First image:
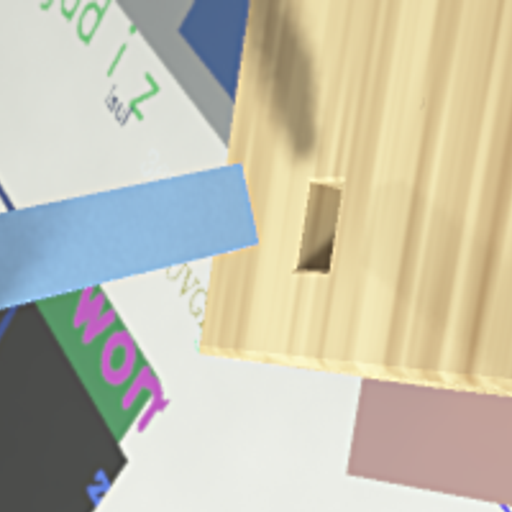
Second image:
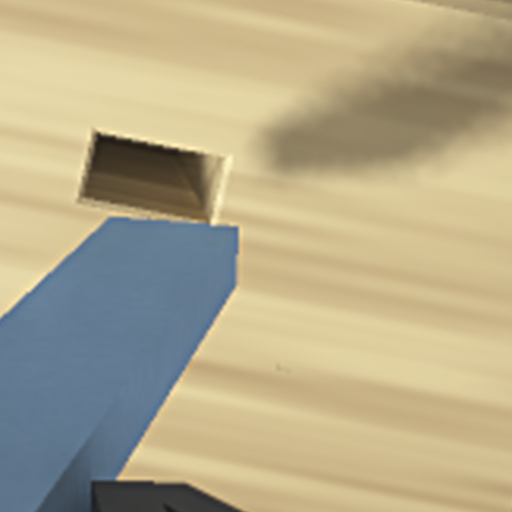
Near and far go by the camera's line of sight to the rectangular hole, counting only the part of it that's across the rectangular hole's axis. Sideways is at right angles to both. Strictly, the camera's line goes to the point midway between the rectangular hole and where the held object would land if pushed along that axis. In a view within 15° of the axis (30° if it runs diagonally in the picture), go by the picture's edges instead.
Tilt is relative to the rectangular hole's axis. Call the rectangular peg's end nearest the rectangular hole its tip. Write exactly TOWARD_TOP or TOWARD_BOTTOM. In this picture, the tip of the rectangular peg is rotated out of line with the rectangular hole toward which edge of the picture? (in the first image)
TOWARD_TOP

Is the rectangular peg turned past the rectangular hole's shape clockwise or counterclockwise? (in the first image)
counterclockwise

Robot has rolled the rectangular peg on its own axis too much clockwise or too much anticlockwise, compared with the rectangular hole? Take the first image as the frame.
anticlockwise

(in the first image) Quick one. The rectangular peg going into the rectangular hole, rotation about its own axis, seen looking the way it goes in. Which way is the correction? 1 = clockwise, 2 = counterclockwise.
1

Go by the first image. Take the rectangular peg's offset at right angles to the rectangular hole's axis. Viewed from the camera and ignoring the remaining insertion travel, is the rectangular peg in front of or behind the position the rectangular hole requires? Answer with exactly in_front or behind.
in_front

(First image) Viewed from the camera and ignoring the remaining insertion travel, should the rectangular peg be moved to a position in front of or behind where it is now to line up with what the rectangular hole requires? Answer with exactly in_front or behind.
behind

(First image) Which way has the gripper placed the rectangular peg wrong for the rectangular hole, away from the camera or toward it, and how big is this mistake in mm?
Toward the camera, 1 mm.
